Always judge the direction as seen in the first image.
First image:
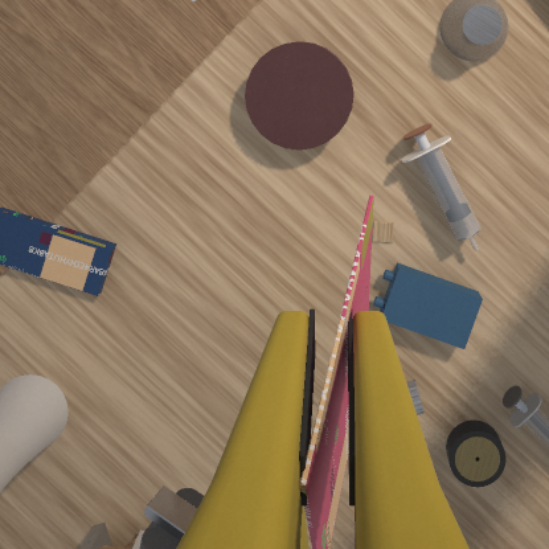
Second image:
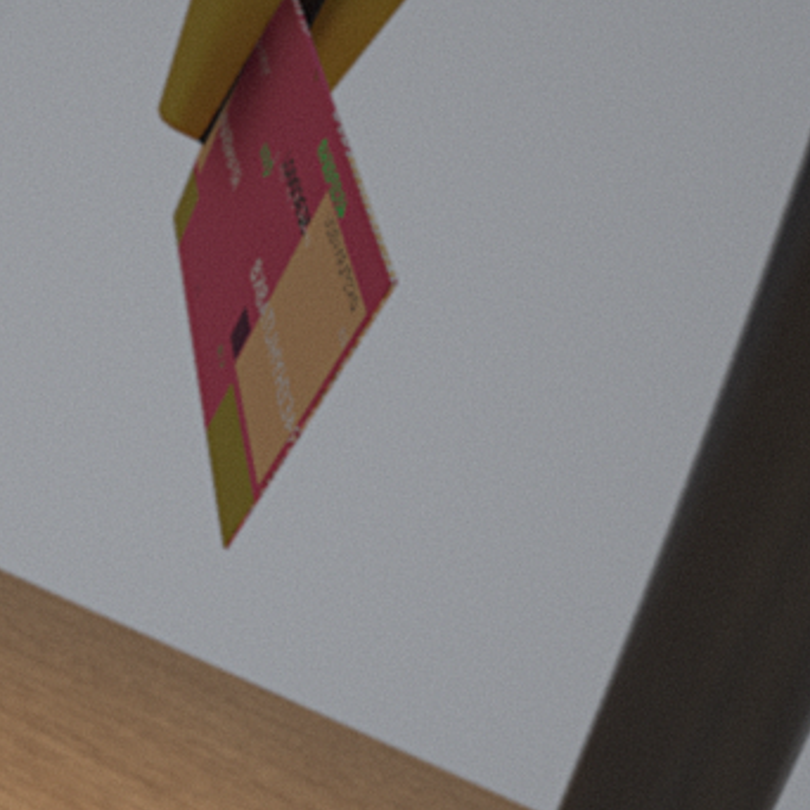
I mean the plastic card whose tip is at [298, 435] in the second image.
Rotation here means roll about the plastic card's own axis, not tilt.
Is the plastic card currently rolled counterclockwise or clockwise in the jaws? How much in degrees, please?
13° clockwise
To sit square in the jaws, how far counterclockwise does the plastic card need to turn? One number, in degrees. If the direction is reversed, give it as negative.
13
